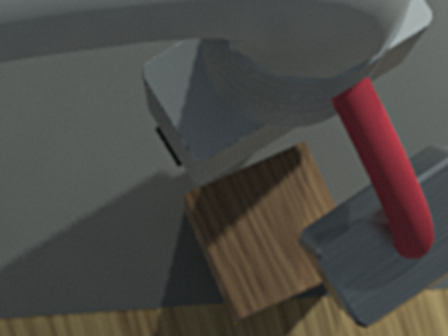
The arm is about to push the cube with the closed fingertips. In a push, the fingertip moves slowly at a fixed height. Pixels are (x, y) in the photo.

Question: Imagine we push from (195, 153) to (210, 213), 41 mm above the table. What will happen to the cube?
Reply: It slides, and turns counterclockwise by about 15° (seen from above).
